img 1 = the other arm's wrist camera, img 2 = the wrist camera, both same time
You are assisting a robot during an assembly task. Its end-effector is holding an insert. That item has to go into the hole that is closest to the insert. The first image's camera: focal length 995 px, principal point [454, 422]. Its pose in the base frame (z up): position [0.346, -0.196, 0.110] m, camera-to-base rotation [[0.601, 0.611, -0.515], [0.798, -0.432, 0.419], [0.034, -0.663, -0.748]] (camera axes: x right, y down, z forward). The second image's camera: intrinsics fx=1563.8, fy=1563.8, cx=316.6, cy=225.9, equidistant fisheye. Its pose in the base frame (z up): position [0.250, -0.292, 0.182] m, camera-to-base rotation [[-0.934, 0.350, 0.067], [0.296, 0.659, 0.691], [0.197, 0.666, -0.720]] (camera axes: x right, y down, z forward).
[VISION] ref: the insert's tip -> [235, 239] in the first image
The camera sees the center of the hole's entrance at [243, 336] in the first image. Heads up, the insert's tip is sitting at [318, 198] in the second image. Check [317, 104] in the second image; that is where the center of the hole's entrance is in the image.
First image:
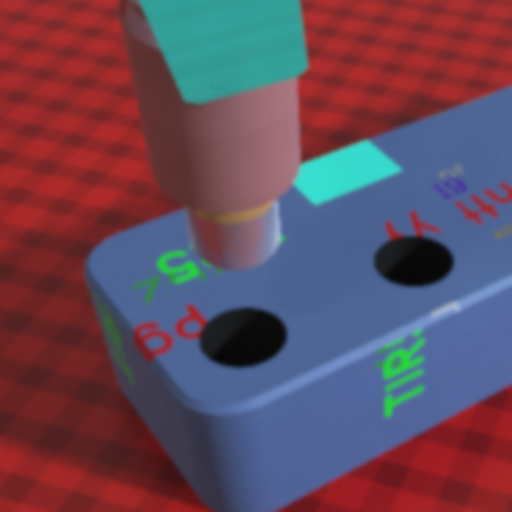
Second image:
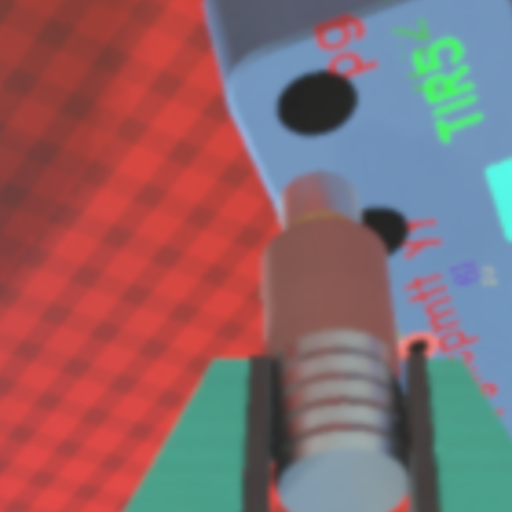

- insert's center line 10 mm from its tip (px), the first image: [227, 171]
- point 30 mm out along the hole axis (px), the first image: [207, 128]
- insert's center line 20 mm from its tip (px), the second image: [328, 316]
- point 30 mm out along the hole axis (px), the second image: [367, 257]
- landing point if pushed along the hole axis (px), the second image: [292, 111]
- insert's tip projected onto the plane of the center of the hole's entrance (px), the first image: [254, 353]
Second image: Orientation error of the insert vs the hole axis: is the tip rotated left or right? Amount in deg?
right, 8.1°
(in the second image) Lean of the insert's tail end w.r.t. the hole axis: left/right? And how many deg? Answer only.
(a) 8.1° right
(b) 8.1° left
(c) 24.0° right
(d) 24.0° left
b
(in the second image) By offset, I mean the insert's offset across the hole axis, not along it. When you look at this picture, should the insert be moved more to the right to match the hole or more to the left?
right
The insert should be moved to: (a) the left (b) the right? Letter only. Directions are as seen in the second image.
b
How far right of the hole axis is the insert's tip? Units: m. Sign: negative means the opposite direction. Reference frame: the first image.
+0.001
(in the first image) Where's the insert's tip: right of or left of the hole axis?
right
